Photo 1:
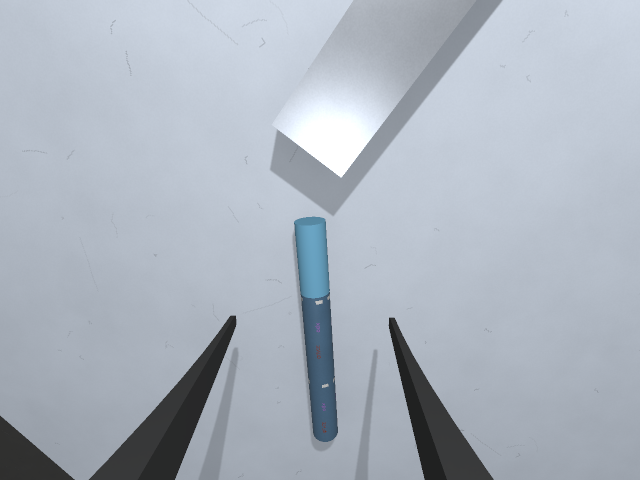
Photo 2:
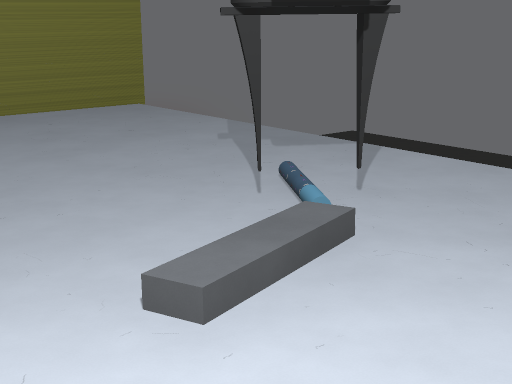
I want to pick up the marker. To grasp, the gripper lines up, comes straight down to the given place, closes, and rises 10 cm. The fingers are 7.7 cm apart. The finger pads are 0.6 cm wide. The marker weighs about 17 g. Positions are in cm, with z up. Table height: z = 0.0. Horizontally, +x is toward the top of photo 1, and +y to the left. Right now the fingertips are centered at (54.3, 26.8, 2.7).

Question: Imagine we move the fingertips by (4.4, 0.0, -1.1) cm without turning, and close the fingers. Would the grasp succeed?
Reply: No
